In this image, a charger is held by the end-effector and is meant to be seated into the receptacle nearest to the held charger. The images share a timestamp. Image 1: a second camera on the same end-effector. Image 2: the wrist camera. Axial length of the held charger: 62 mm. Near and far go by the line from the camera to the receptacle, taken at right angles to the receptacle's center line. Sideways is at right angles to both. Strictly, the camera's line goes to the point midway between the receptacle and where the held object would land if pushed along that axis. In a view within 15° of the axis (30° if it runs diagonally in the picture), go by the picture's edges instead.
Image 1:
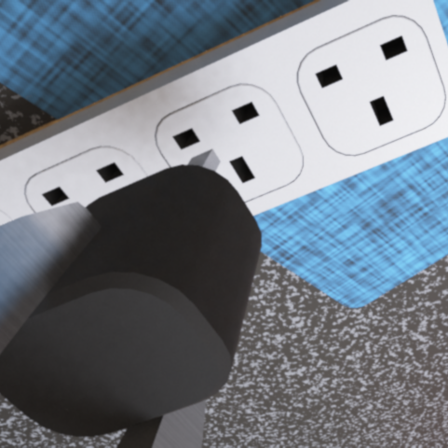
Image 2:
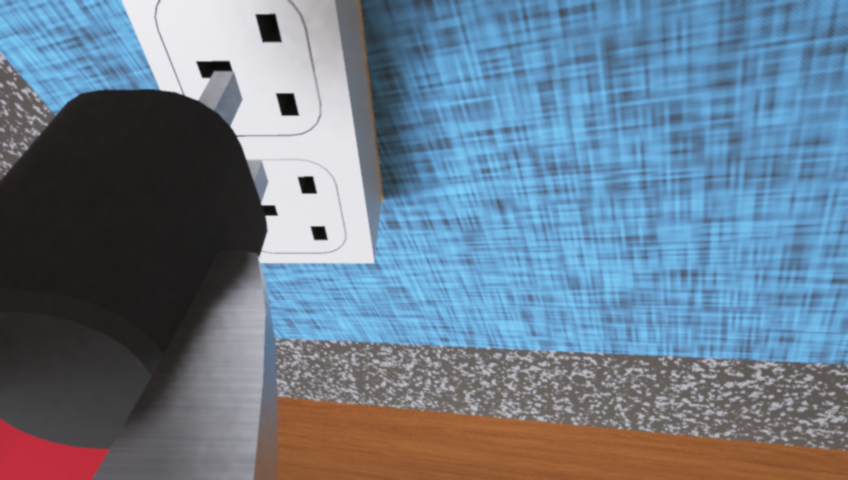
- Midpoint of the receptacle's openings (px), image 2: (243, 69)
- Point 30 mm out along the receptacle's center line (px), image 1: (211, 191)
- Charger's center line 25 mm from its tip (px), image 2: (159, 210)

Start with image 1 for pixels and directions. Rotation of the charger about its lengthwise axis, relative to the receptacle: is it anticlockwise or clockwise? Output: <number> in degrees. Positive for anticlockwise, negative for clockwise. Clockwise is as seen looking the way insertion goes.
0
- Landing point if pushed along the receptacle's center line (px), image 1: (216, 154)
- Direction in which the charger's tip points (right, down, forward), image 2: [0.03, -0.73, 0.69]

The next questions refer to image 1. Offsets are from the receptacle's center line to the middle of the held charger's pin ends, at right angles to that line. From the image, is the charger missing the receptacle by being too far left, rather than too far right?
Yes
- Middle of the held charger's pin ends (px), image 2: (200, 130)
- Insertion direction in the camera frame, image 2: [0.03, -0.73, 0.69]
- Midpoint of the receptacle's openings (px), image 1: (230, 151)

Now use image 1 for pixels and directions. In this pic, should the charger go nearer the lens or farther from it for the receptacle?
Nearer

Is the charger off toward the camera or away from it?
away
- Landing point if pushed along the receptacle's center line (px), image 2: (241, 51)
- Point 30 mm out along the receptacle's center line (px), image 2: (210, 136)
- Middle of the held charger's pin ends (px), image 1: (190, 202)
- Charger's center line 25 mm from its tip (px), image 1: (163, 252)
